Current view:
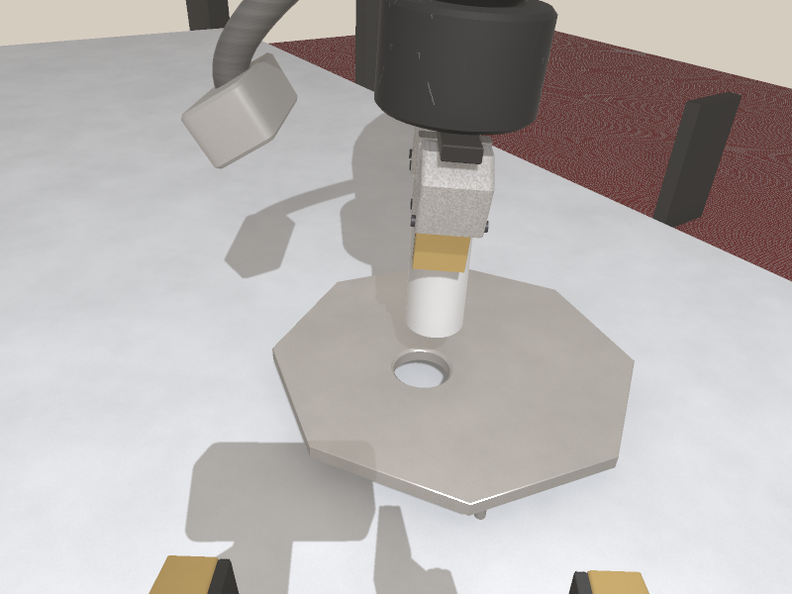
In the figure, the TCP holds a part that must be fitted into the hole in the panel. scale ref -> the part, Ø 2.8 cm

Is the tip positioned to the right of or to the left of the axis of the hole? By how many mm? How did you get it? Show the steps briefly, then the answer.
Tip at (434, 320), hole at (422, 366)
Gap along the axis ≈ 30.0 mm
Pushed straight in, it lands at (429, 367)
Its miss has a component of 8.0 px right
Scale that way ≈ 1.94 px/mm
Offset = 8.0 / 1.94 = 4.1 mm
So: right, 4.1 mm
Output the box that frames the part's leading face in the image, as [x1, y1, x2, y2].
[405, 304, 462, 337]
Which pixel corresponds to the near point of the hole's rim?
(420, 385)
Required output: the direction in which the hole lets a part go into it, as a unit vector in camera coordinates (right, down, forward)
[-0.04, 0.83, 0.55]
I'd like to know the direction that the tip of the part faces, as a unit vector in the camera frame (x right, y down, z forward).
[-0.04, 0.83, 0.55]
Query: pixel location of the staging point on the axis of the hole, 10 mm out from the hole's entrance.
(423, 351)
